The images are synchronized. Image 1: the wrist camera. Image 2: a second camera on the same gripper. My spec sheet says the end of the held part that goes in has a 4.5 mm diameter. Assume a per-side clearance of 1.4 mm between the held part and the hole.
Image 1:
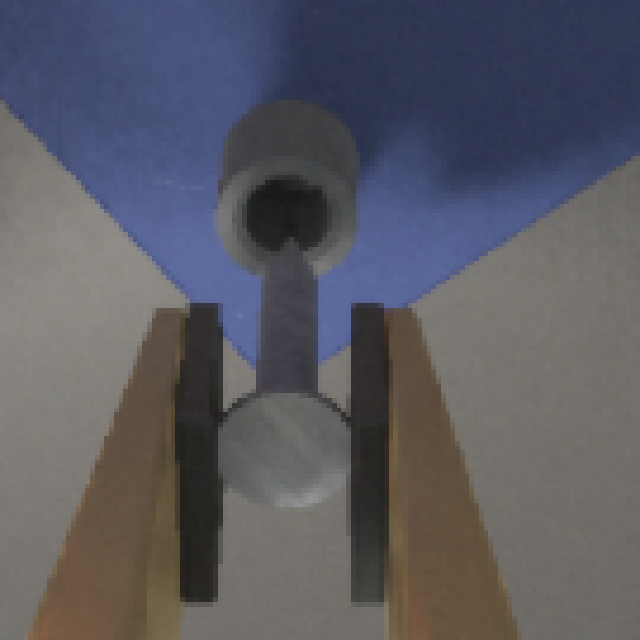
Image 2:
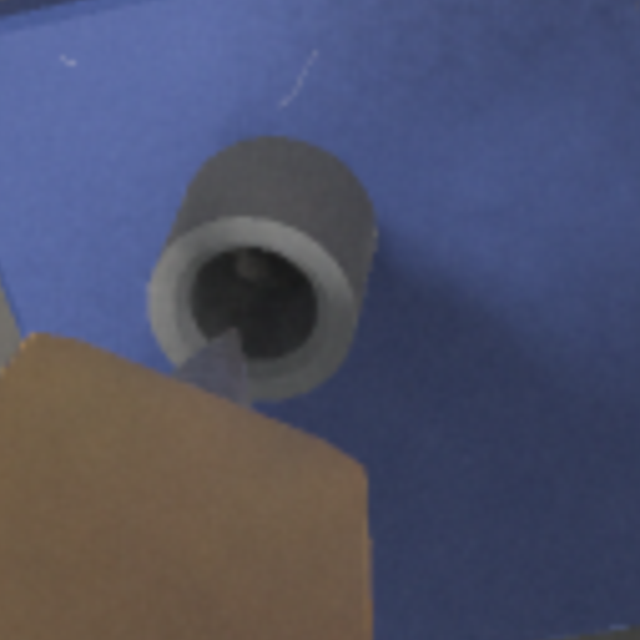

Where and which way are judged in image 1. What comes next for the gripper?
It's lined up and straight, so slide it straight in.
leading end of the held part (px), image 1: (290, 241)
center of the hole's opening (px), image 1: (287, 220)
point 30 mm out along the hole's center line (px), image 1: (281, 428)
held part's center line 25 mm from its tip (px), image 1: (285, 423)
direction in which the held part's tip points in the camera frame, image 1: [0.02, -0.50, 0.86]
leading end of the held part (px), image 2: (233, 333)
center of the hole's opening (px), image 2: (251, 311)
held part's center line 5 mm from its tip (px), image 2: (215, 378)
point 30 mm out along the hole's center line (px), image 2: (146, 636)
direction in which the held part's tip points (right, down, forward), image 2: [0.10, -0.48, 0.87]
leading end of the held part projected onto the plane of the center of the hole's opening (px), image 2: (240, 312)
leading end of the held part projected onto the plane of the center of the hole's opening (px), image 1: (291, 226)

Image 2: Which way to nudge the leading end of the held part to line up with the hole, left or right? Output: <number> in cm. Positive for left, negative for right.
-0.06

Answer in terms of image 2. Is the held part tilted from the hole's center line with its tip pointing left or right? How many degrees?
right, 2°
